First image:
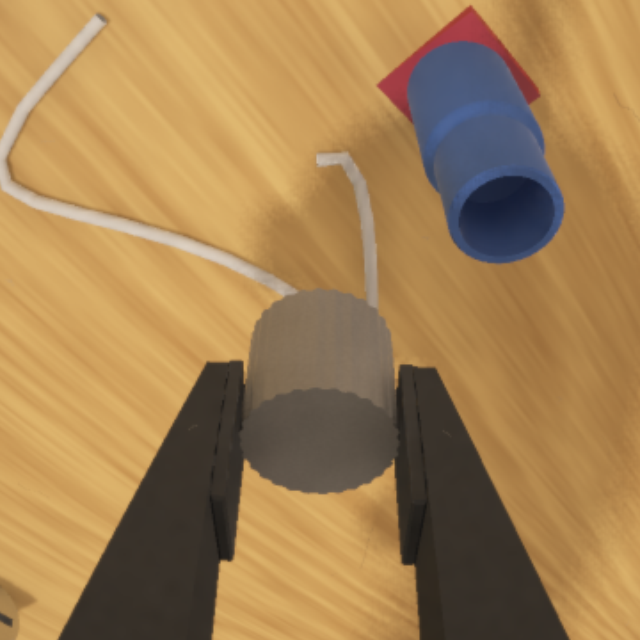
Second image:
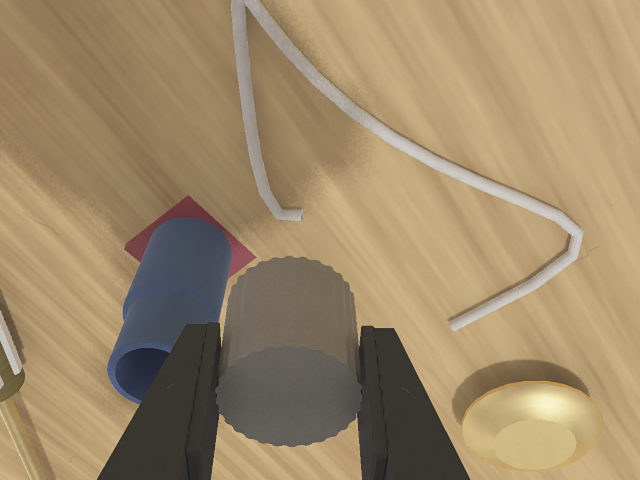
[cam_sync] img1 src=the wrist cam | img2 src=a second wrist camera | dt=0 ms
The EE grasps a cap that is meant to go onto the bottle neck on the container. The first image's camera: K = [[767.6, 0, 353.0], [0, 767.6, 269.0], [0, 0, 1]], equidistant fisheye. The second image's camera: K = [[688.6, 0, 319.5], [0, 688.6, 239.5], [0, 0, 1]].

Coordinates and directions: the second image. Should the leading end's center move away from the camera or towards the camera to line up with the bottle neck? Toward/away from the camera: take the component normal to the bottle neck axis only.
Away
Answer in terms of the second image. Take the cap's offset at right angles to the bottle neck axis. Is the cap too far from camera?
No
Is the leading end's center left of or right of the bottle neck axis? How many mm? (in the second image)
28.0 mm right
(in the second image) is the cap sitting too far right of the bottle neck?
yes
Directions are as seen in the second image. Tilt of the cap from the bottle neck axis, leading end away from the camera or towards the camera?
Towards
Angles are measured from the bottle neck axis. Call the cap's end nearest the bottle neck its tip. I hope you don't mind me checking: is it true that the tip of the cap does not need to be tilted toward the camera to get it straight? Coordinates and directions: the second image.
Yes
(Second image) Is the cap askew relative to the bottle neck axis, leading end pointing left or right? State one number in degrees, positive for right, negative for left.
-2
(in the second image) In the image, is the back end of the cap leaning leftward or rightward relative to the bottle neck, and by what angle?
Rightward, 2°
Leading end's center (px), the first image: (321, 344)
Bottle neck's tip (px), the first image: (507, 217)
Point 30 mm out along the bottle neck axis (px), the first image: (545, 328)
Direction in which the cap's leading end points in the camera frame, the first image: [-0.02, -0.58, 0.82]
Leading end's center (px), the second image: (291, 306)
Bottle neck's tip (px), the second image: (152, 376)
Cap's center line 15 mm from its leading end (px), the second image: (290, 356)
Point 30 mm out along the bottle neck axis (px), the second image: (121, 477)
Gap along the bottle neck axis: 5.3 mm
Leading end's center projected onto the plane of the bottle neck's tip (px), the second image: (292, 292)
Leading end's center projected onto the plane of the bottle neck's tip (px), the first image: (321, 326)
